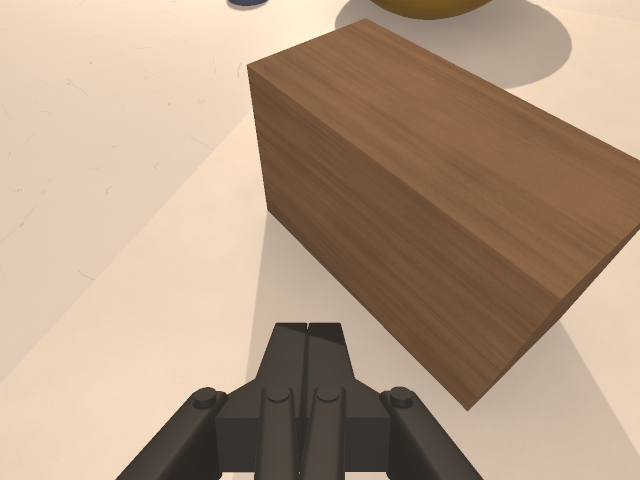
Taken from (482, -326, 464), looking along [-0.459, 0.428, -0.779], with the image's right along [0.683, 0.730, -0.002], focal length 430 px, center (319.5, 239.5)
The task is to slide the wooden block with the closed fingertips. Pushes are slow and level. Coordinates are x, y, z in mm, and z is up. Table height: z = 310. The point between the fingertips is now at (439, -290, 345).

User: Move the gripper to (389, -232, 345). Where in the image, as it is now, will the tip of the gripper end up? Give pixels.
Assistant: (332, 171)

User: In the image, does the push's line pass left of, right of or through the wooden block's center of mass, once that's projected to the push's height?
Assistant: Left of it

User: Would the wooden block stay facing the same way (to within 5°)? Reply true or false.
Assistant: false
